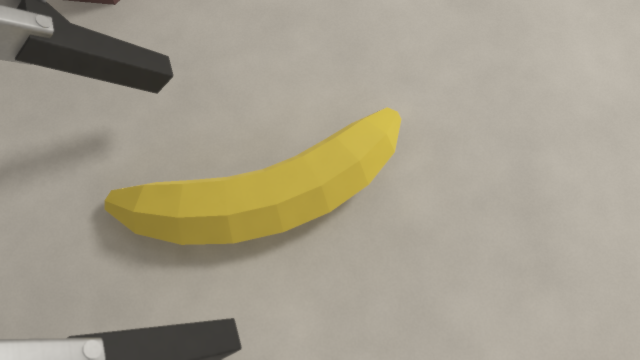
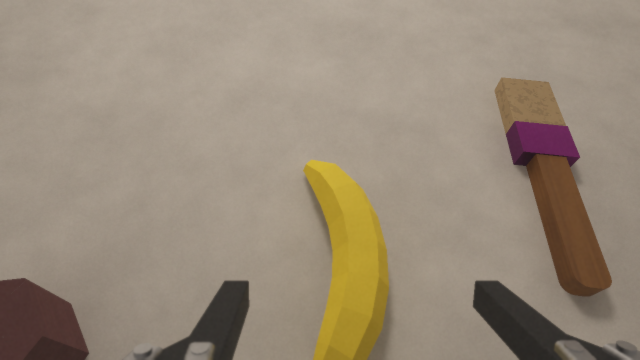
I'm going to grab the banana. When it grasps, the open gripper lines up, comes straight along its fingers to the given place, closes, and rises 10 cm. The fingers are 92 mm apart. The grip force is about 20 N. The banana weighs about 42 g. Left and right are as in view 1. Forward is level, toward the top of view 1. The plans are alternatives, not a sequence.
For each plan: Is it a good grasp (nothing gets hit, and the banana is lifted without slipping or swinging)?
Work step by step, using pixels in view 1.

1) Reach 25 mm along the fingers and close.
Open fingertips: (218, 99) and (280, 317)
Their height above the table: 12 mm
Way in: clear.
The fingers overlap it by 21 mm from their tips.
Width at the pads: 27 mm
Once gripped, the pads press on it about 10° from head-on.
Weight: about 42 g
Center of mass: (268, 188)
The pads can hold that.
Answer: Yes.

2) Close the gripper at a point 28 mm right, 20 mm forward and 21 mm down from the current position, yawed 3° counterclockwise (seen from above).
Open fingertips: (242, 73) and (317, 274)
Their height above the table: 9 mm
Way in: clear.
The fingers overlap it by 26 mm from their tips.
Width at the pads: 27 mm
Once gripped, the pads press on it head-on.
Weight: about 42 g
Center of mass: (268, 188)
The pads can hold that.
Answer: Yes.

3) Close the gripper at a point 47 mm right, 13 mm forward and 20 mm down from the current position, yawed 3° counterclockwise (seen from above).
Open fingertips: (287, 87) and (371, 294)
Their height above the table: 10 mm
Way in: clear.
The fingers overlap it by 25 mm from their tips.
Width at the pads: 28 mm
Once gripped, the pads press on it about 10° from head-on.
Weight: about 42 g
Center of mass: (268, 188)
The pads can hold that.
Answer: Yes.

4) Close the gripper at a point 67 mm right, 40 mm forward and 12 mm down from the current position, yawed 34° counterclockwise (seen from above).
Open fingertips: (286, 51) and (475, 179)
Their height above the table: 18 mm
Way in: clear.
The fingers overlap it by 9 mm from their tips.
They meet a corner or a slope.
That's too steep for friction to hold.
Answer: No.

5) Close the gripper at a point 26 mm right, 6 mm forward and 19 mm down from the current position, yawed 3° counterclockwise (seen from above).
Open fingertips: (234, 101) and (312, 314)
Their height above the table: 11 mm
Way in: clear.
The fingers overlap it by 24 mm from their tips.
Width at the pads: 27 mm
Once gripped, the pads press on it about 5° from head-on.
Weight: about 42 g
Center of mass: (268, 188)
The pads can hold that.
Answer: Yes.
